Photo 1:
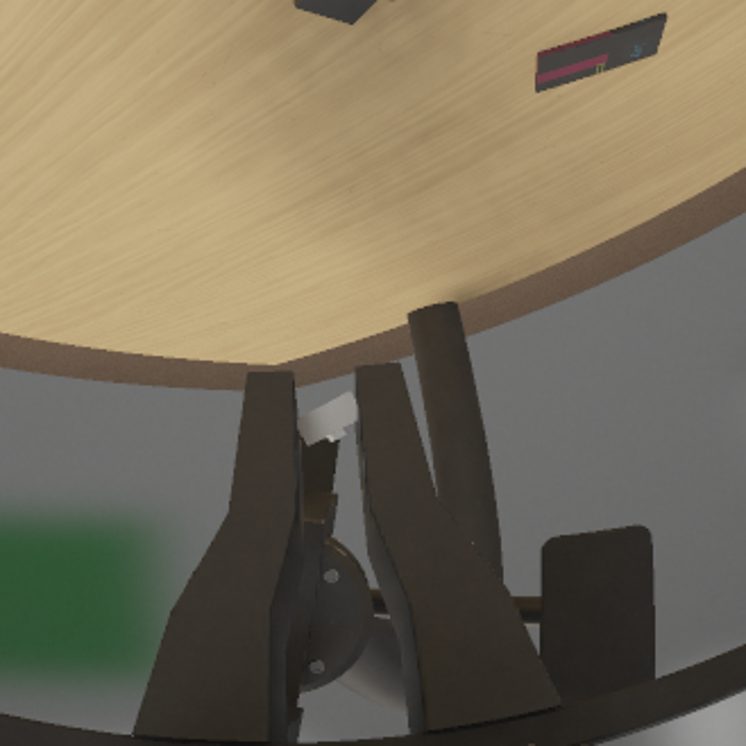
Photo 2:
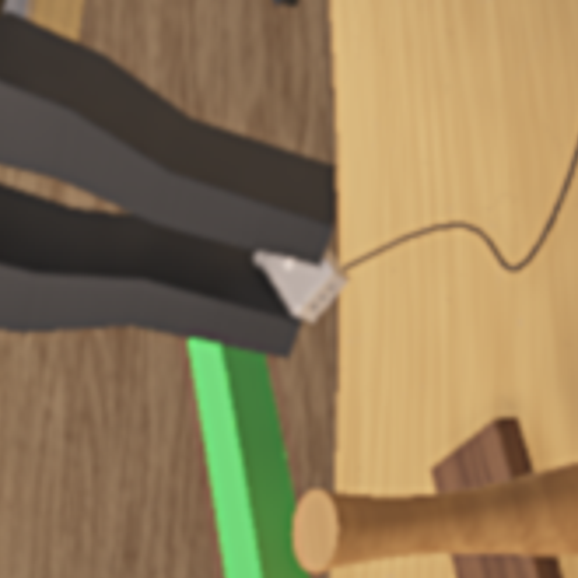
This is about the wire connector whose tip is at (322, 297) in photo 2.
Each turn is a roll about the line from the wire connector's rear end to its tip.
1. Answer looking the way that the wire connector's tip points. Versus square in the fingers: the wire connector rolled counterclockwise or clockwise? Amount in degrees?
26 degrees counterclockwise
